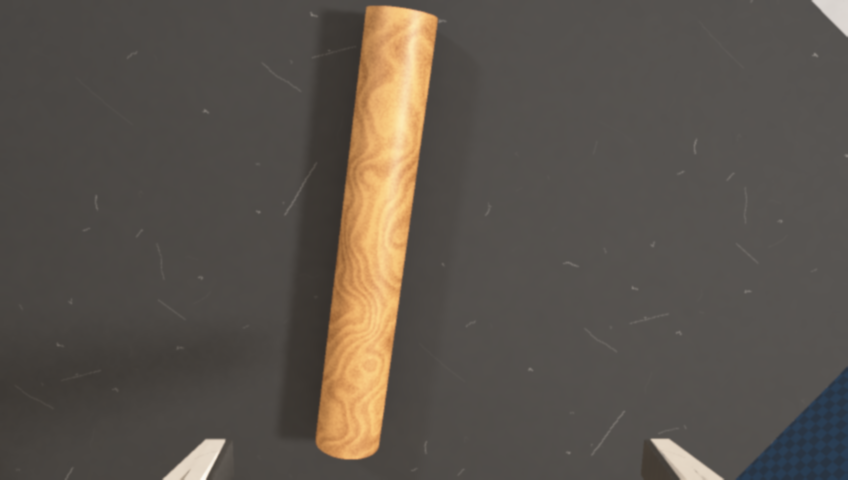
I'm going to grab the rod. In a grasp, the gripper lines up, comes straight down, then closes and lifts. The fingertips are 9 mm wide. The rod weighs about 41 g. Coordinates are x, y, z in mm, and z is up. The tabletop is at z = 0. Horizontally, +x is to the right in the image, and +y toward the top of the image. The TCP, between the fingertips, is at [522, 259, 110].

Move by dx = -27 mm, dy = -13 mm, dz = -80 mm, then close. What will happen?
The fingers miss it, and close on air.

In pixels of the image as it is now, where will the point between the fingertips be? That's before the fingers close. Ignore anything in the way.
[344, 368]

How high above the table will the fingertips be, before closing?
30 mm

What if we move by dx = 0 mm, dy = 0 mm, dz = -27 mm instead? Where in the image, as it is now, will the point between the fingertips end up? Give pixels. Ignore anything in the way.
[433, 400]

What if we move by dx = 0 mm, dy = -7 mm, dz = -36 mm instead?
[431, 412]

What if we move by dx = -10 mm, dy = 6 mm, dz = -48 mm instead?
[396, 347]
